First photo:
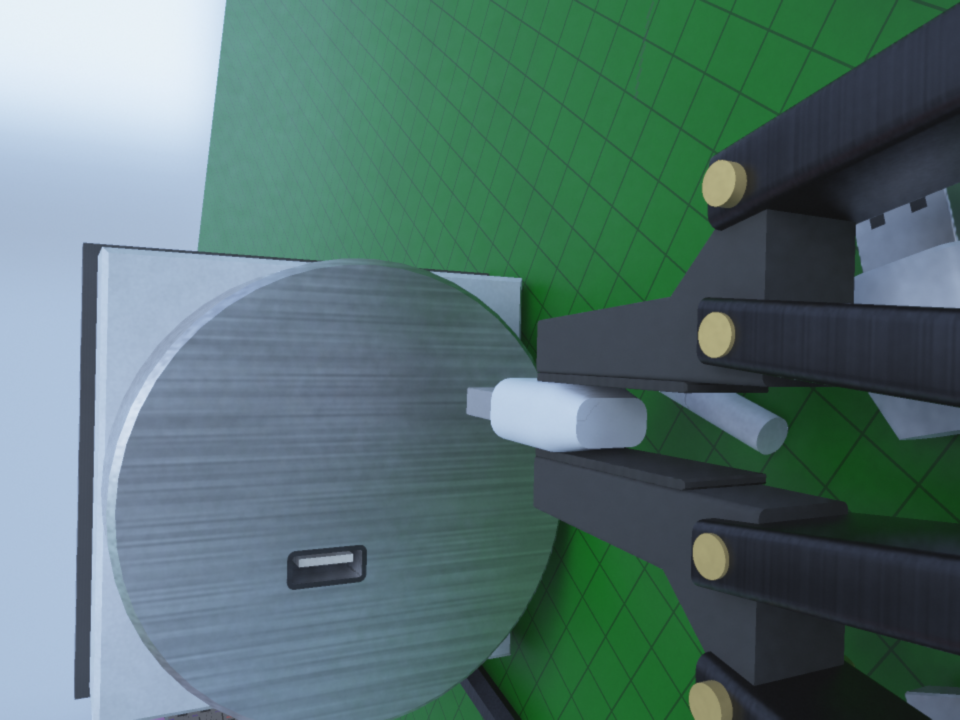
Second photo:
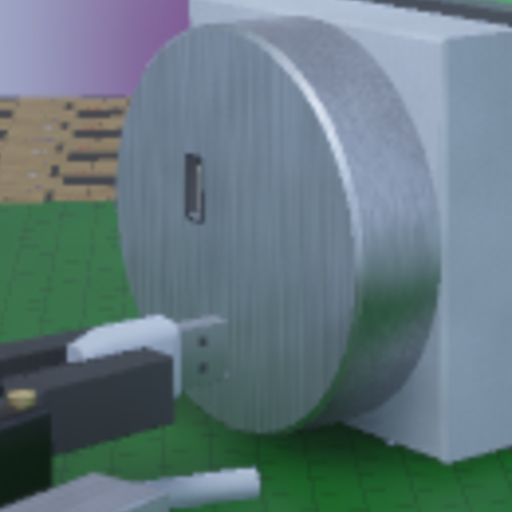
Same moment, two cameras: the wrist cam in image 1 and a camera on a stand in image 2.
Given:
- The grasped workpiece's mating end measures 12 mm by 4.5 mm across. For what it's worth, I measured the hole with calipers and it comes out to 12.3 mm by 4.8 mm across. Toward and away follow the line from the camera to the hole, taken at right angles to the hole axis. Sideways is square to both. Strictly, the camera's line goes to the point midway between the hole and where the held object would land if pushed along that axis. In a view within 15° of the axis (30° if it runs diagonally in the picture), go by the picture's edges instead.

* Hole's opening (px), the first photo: (327, 566)
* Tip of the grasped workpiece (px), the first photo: (497, 400)
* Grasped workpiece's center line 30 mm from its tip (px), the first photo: (603, 421)
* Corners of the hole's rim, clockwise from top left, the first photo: (292, 556), (362, 549), (361, 576), (291, 584)
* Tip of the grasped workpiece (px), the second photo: (221, 347)
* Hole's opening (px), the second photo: (194, 188)
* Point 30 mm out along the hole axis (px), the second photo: (66, 208)
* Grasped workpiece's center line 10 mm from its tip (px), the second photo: (177, 356)
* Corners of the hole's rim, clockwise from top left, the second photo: (186, 157), (200, 160), (201, 220), (188, 216)
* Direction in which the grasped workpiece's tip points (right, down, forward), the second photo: [0.73, -0.14, 0.66]
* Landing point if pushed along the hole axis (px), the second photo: (283, 333)
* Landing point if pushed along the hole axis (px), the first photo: (459, 394)

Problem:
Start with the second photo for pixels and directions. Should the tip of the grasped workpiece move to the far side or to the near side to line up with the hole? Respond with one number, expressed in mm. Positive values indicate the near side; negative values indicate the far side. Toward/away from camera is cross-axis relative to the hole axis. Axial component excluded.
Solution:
-21

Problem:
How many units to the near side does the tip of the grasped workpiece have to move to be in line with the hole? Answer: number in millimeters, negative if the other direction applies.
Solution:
-21

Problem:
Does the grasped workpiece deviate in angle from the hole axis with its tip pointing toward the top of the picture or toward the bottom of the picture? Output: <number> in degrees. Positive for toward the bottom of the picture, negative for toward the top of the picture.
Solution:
0

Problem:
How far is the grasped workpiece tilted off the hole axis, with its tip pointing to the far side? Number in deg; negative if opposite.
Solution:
-1

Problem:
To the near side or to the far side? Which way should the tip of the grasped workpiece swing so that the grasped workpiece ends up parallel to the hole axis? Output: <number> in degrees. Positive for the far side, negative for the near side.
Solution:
1

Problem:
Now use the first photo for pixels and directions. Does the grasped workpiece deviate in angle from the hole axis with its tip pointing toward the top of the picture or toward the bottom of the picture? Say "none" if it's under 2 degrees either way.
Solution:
none

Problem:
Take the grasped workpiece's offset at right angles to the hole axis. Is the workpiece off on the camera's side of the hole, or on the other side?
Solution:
the other side

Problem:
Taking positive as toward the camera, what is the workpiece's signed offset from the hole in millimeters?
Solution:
-10 mm
